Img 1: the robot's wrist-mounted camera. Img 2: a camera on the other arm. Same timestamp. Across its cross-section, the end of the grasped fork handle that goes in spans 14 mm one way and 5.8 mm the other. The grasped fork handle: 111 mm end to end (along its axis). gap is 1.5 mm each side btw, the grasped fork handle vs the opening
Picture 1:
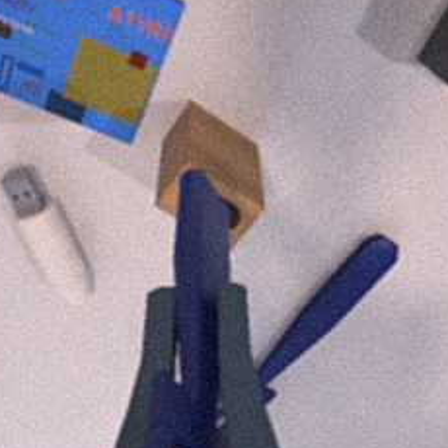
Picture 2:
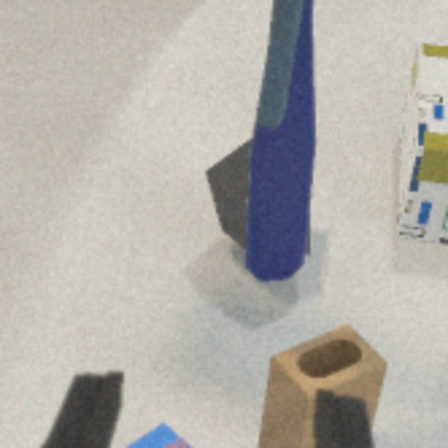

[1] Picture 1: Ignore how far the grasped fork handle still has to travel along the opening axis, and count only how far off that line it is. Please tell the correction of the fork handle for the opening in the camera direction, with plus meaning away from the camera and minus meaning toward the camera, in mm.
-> +16.0 mm
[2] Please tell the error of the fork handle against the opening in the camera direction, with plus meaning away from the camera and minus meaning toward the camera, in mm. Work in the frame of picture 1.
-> -16.0 mm
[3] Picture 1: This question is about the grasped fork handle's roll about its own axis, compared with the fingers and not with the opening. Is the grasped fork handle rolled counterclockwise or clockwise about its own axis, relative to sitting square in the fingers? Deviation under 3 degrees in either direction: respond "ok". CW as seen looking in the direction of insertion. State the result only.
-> counterclockwise
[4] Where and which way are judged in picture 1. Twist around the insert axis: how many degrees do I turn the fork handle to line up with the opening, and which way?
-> 22°, counterclockwise
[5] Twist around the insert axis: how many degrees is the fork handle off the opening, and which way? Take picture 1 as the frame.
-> 22°, clockwise
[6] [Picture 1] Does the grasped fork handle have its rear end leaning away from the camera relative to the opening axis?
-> no
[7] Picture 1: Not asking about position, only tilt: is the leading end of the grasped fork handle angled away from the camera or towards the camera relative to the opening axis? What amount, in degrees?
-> away, 3 degrees
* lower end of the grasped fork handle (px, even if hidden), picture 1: (204, 188)
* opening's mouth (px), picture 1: (210, 208)
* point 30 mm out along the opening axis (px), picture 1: (210, 274)
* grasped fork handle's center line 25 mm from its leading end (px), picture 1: (203, 244)
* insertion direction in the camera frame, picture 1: [-0.05, -0.64, 0.77]
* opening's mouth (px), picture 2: (329, 358)
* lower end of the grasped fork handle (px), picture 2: (273, 275)
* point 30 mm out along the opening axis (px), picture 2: (347, 262)
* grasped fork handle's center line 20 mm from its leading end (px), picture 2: (278, 206)
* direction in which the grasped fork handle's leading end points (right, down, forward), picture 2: [-0.02, 0.80, 0.60]
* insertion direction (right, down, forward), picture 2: [-0.06, 0.79, 0.61]
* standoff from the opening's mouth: 20.5 mm
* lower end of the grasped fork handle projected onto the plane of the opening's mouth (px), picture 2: (264, 339)
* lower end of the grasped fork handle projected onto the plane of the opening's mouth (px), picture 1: (204, 148)
